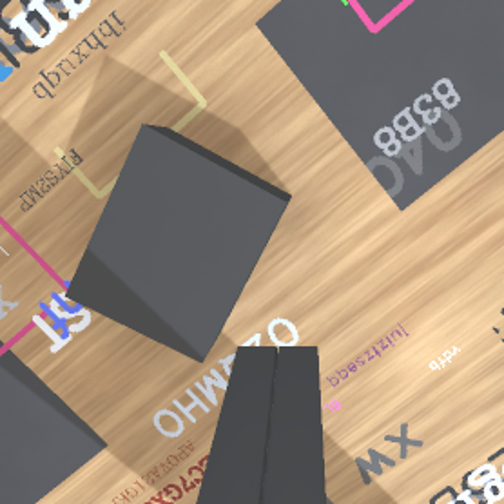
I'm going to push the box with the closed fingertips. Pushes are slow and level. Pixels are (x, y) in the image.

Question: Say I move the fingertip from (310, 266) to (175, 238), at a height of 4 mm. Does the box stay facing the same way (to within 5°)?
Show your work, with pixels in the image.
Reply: In the image, it goes mostly left.
The center of mass is at (184, 243). Projected to the push's height, it's at (192, 238).
The push's line passes through the center of mass.
Pushing left, through the center of mass, slides it with almost no turn.
Answer: Yes.
